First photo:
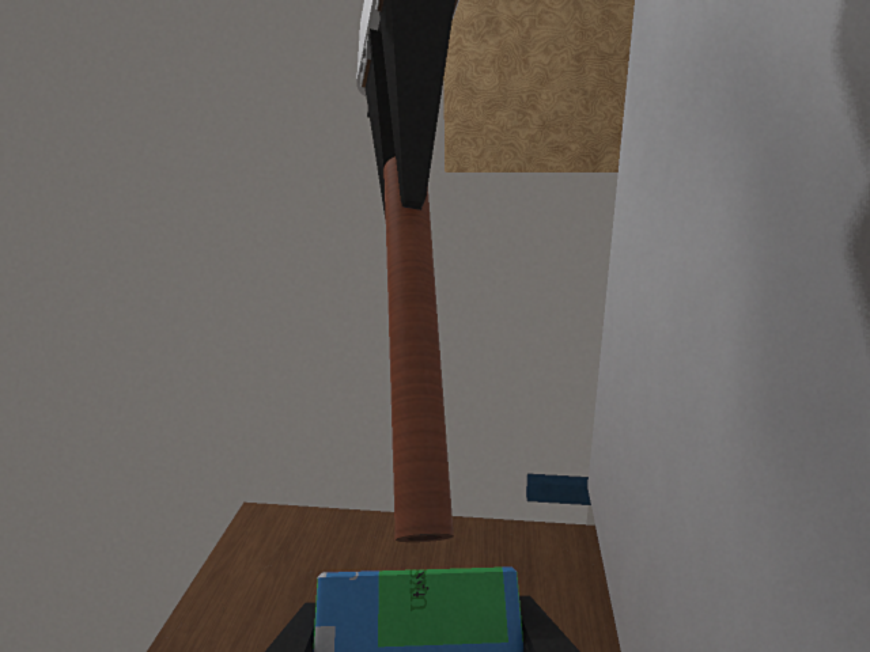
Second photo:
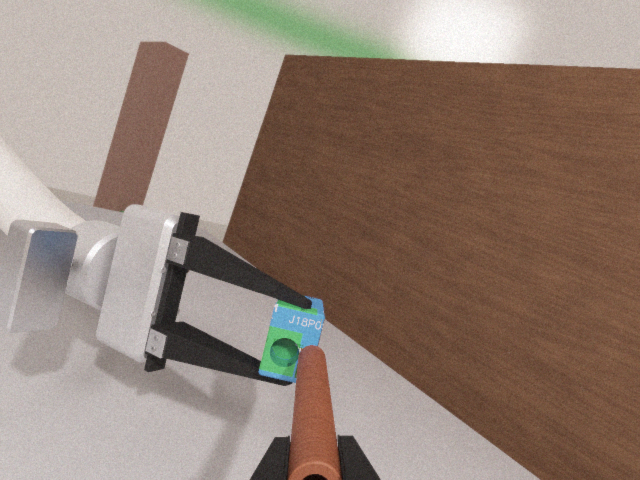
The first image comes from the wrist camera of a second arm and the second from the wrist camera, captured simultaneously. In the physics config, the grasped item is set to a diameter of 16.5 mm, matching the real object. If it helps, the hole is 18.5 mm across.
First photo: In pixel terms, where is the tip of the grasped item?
(424, 538)

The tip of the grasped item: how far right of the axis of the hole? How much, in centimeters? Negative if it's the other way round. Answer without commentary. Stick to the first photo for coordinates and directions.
-0.38

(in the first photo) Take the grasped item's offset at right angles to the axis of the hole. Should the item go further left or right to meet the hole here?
right

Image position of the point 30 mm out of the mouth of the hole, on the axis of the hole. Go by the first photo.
(436, 454)

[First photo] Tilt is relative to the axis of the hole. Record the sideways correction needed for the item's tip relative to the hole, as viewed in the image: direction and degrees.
Left, 2°

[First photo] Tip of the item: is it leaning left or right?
Right.

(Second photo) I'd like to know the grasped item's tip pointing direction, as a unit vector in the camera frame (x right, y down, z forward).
[-0.02, -0.01, 1.00]

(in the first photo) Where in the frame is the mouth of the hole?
(439, 573)

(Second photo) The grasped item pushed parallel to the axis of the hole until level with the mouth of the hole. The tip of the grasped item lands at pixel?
(311, 353)

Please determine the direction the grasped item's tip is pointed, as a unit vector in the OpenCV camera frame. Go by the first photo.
[0.06, 0.89, -0.46]

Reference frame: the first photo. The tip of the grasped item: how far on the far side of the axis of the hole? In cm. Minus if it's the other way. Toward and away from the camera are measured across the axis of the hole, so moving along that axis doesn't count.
+1.66

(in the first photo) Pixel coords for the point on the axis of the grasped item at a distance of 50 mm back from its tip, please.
(416, 373)

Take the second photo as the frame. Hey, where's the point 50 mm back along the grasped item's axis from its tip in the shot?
(312, 387)

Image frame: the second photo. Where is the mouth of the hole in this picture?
(284, 352)

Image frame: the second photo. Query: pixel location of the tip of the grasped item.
(311, 358)

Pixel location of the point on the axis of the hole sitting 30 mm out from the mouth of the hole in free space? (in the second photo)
(281, 368)

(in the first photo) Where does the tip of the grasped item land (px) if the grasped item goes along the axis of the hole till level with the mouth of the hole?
(425, 579)
